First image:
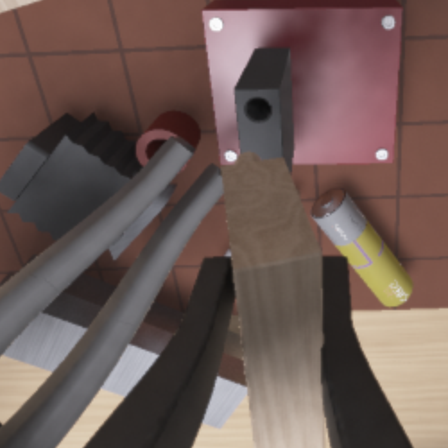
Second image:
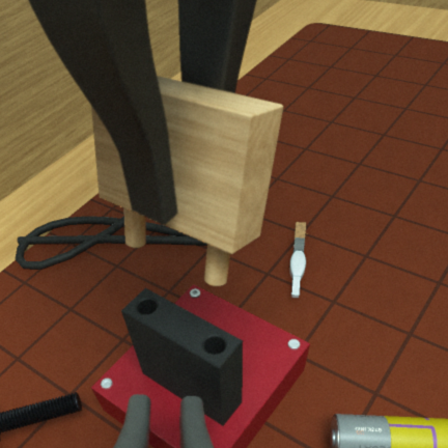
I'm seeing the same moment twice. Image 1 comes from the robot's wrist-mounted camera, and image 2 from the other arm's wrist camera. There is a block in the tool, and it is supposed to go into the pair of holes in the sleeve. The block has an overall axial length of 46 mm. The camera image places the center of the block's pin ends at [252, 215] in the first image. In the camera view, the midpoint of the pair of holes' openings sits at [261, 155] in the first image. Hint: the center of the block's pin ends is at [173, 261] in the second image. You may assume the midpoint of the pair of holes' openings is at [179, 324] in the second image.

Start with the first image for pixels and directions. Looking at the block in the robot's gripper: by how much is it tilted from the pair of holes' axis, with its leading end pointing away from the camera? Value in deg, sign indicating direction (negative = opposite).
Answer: 6
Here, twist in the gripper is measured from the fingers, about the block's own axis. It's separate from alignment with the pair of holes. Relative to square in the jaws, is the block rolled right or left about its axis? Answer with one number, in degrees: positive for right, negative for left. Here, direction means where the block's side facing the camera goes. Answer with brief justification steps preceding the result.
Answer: Across its leading end, its midline runs from [240, 217] to [264, 213]
Square in the fingers, that would run from [240, 217] to [264, 213]
So it's rolled about 0°
Final answer: 0
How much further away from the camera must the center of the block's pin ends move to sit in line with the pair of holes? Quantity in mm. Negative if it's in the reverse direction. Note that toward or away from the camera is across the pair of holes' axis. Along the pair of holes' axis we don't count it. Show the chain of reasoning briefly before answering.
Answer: The first image: leading end at [252, 215], pair of holes at [261, 155]
The second image: leading end at [173, 261], pair of holes at [179, 324]
Let g be the gap along the axis, d the offset away from the first image's camera, and s the offset to the right in the first image
s ≈ 1.6 mm
In the first image it looks 15.8 mm out along the axis: 0.51 g + 0.86 d - 0.01 s = 15.8
In the second image it looks 19.1 mm out along the axis: 0.63 g - 0.69 d + 0.35 s = 19.1
Solving: g = 30.1 mm, d = 0.6 mm
Final answer: -0.6
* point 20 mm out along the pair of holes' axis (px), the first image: [252, 190]
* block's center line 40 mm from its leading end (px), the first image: [280, 346]
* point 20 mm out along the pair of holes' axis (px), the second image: [172, 285]
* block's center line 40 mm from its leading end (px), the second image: [178, 116]
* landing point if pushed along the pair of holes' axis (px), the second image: [183, 323]
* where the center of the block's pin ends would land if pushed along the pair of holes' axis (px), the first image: [266, 157]
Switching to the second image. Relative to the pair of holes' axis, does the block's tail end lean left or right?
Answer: right
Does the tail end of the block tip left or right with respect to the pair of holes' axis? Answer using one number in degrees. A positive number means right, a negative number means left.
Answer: 10
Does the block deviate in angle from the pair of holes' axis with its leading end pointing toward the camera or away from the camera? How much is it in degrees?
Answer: toward, 12°
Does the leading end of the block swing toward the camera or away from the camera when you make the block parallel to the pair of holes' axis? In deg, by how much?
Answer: away, 12°
